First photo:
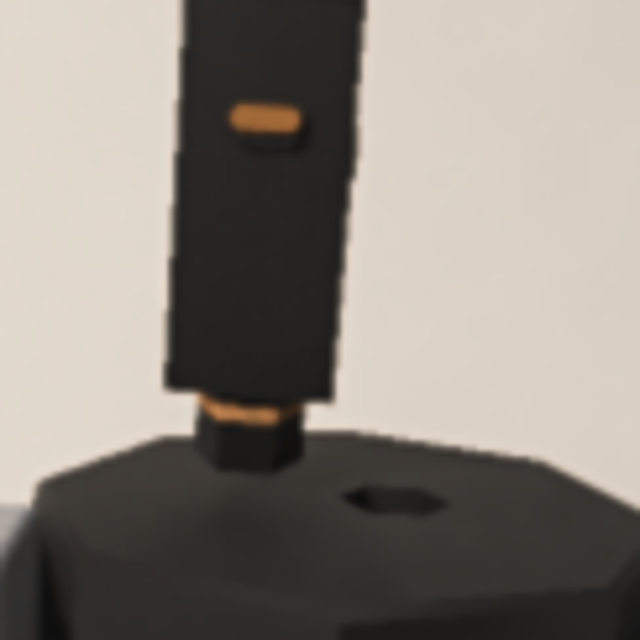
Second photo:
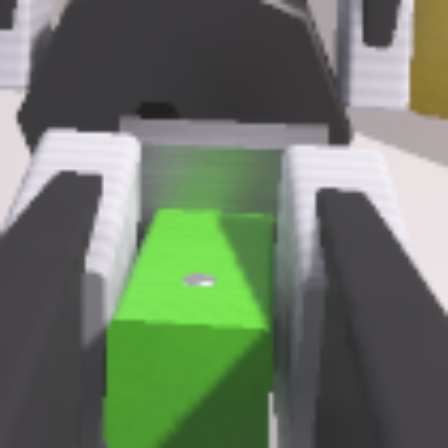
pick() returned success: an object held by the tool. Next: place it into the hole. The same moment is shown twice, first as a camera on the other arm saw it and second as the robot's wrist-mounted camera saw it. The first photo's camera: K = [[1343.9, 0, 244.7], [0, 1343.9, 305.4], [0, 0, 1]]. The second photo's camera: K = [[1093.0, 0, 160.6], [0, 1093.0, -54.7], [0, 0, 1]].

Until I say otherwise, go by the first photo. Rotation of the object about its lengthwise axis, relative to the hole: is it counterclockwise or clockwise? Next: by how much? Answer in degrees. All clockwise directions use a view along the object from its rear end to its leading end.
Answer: counterclockwise, 1°
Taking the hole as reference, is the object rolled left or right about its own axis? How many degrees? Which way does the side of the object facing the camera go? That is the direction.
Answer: right, 1°
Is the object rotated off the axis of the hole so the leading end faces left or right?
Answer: left
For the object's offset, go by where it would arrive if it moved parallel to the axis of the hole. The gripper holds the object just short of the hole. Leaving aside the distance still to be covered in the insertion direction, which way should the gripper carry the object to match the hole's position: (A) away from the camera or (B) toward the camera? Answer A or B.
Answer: B
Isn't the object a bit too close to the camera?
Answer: No
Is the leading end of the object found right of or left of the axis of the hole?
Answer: left
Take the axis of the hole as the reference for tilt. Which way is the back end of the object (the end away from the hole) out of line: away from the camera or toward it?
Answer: Toward it
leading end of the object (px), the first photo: (247, 457)
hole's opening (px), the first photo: (394, 500)
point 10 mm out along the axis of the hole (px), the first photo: (402, 370)
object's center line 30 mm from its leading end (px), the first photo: (274, 63)
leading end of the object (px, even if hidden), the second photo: (236, 144)
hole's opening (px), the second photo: (156, 128)
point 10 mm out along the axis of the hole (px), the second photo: (149, 151)
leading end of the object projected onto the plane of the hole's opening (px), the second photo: (236, 139)
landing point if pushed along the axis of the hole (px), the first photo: (246, 487)
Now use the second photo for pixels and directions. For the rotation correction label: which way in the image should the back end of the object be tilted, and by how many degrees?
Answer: Right, 2°
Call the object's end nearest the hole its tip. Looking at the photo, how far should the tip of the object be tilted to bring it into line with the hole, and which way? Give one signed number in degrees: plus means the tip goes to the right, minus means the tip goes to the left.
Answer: -2°
